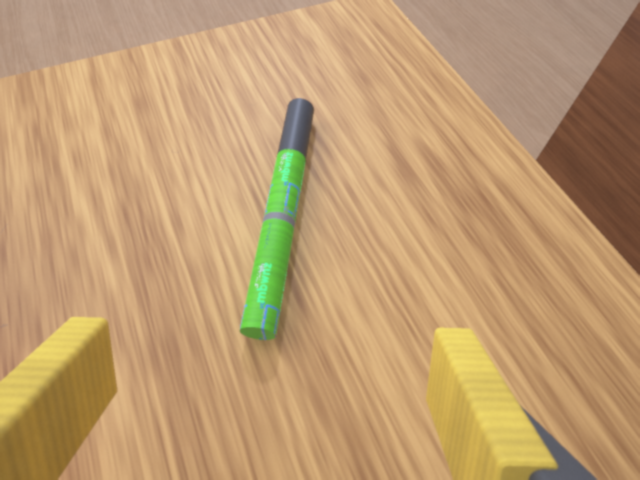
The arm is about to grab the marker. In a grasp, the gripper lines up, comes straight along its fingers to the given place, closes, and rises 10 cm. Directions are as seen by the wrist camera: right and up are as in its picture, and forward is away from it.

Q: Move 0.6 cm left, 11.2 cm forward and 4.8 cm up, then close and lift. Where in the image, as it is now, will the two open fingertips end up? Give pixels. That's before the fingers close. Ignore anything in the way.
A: (206, 201) and (361, 206)

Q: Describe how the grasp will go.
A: It's held firmly, and lifts cleanly.

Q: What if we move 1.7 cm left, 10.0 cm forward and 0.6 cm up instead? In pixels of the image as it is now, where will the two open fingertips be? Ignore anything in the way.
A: (175, 287) and (340, 292)

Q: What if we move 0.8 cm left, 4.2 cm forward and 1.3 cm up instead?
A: (149, 287) and (377, 293)

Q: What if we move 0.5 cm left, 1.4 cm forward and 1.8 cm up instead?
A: (120, 279) and (399, 288)

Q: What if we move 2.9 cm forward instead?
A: (157, 331) and (406, 338)

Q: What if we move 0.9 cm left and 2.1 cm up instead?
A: (79, 270) and (394, 280)
